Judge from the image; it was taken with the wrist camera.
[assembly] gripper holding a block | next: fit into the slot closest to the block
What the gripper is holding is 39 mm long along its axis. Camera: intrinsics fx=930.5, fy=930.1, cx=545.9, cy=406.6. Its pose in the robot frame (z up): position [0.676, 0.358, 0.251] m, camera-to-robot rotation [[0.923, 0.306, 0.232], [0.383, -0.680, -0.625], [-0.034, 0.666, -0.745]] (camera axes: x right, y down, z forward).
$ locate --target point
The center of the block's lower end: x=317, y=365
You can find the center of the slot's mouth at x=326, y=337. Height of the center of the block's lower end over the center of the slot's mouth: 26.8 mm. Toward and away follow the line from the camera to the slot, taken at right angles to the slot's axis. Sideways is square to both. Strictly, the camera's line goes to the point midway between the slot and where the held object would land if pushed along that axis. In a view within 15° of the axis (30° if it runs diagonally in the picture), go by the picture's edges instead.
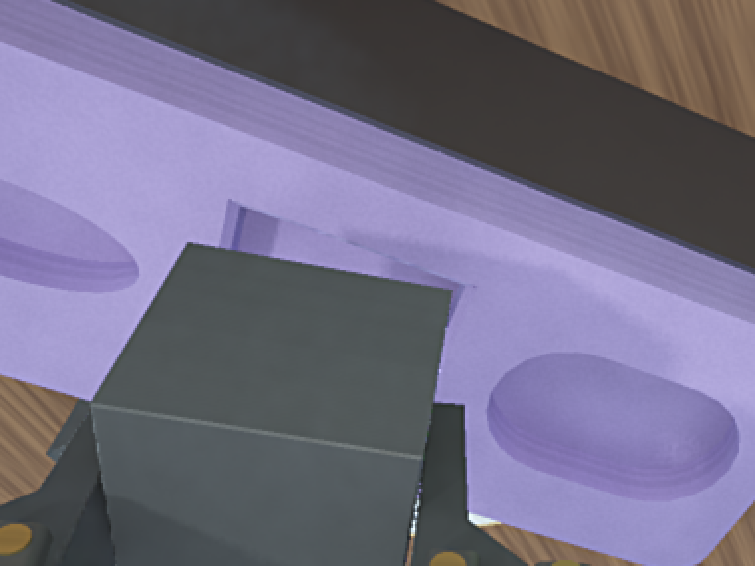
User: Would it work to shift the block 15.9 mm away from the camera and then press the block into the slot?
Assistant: No. Turn the block 11 deg clockwise, as seen from its tail end. Then make that move, and push it straight in.
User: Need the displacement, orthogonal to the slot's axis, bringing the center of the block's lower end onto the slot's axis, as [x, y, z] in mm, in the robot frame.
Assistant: [-0.2, -15.9, 0.0]
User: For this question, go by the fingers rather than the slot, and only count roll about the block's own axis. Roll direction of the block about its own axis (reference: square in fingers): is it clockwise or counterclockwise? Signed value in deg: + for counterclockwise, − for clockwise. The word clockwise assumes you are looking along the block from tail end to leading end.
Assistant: -6
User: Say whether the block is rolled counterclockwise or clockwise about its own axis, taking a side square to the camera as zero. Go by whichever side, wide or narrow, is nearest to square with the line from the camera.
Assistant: Counterclockwise
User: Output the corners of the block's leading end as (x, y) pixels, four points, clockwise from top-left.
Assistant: x=188, y=240, x=452, y=288, x=423, y=468, x=198, y=432
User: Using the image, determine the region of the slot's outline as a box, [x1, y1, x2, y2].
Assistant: [201, 210, 464, 440]
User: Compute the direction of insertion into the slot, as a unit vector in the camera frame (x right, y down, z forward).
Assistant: [0.03, -0.67, 0.74]
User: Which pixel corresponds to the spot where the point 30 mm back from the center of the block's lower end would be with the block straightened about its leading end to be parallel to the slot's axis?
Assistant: x=272, y=495
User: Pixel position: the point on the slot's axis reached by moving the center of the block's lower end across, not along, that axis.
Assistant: x=295, y=427
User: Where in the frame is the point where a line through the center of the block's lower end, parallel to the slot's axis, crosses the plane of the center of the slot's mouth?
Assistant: x=347, y=277
